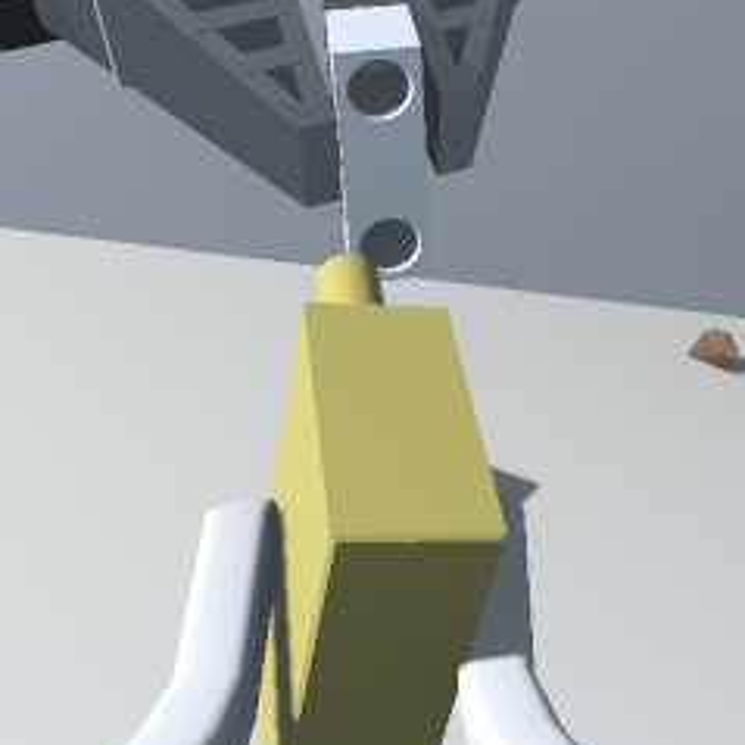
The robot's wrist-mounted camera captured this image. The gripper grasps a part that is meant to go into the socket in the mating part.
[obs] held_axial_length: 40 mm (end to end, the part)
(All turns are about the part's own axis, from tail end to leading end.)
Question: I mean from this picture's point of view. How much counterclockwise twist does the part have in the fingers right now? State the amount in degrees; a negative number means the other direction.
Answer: -12
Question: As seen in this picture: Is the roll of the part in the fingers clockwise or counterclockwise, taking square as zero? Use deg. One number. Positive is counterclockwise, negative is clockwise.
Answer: -12
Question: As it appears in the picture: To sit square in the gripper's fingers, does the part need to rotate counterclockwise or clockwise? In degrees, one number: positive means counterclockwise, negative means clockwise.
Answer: +12
